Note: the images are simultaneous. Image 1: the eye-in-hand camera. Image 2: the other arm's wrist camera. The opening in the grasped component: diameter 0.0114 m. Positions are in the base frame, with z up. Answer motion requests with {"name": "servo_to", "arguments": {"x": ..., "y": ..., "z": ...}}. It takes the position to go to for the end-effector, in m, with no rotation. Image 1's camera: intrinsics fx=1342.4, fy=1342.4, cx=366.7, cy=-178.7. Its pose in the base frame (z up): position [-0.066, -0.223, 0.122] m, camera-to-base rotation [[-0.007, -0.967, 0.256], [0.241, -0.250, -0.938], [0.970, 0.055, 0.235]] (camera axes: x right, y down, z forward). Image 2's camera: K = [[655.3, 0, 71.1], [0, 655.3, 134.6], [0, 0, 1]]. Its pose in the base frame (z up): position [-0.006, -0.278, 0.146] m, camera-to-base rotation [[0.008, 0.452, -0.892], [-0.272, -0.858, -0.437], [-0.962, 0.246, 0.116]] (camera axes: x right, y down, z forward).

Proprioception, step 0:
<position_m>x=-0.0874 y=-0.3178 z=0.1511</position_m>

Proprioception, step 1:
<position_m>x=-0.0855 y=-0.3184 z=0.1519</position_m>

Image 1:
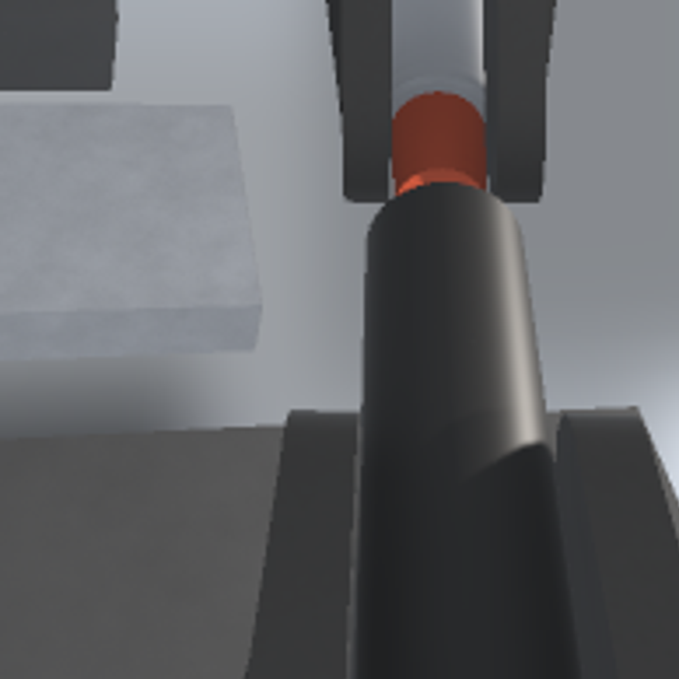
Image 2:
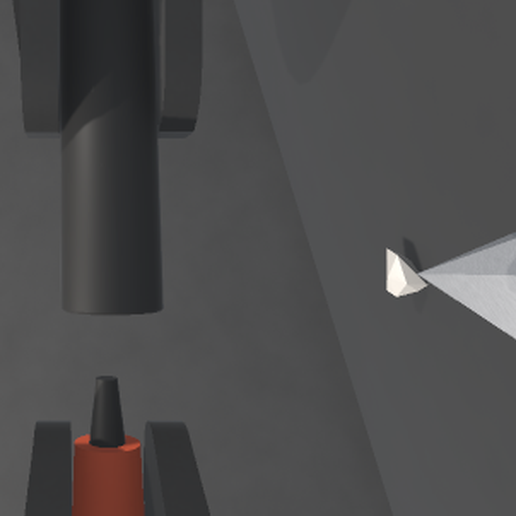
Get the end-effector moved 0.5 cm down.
{"name": "servo_to", "arguments": {"x": -0.0855, "y": -0.3184, "z": 0.1469}}
